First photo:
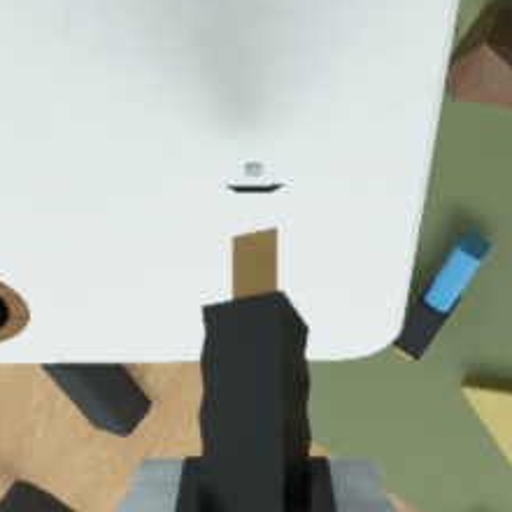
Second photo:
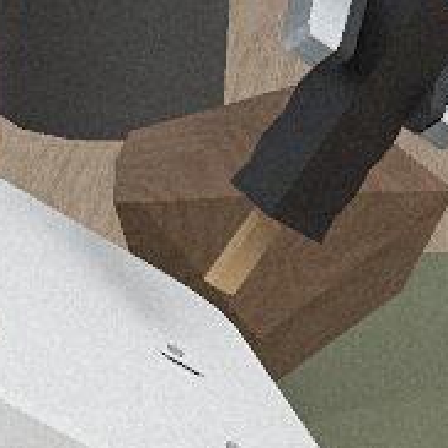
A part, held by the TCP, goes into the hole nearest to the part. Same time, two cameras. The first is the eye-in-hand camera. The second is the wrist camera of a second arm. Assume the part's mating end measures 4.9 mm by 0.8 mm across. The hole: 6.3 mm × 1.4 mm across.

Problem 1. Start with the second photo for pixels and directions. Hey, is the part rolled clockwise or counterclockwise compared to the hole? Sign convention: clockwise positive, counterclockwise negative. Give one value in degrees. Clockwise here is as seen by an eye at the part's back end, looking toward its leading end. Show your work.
Across its leading end, its midline runs from (205, 281) to (235, 295)
Matched to the hole, that would run from (202, 278) to (238, 299)
So it's rolled about 20° counterclockwise
Final answer: -20
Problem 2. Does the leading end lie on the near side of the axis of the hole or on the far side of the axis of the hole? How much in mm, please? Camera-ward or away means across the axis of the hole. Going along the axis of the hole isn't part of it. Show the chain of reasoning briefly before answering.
The second photo: leading end at (220, 288), hole at (182, 365)
The first photo: leading end at (256, 233), hole at (254, 188)
Let g be the gap along the axis, d the offset away from the second photo's camera, and s the offset to the right in the second photo
s ≈ -1.4 mm
In the second photo it looks 8.8 mm out along the axis: 0.98 g + 0.2 d = 8.8
In the first photo it looks 4.3 mm out along the axis: 0.81 g - 0.53 d + 0.23 s = 4.3
Solving: g = 8.2 mm, d = 3.8 mm
Final answer: Far side, 3.8 mm
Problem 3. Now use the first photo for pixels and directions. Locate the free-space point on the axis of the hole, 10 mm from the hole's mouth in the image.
(254, 270)
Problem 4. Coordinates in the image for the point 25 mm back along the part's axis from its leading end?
(255, 462)
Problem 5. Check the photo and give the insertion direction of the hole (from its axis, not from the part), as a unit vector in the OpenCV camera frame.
[0.00, -0.92, 0.39]
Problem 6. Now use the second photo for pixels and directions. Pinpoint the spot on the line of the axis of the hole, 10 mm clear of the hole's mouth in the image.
(238, 287)
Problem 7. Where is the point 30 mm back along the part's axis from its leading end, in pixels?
(396, 42)
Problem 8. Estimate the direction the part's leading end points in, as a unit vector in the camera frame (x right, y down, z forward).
[-0.53, 0.77, 0.35]
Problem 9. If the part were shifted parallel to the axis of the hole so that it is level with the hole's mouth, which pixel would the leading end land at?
(175, 351)
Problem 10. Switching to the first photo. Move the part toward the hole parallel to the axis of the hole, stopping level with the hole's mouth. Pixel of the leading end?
(256, 165)
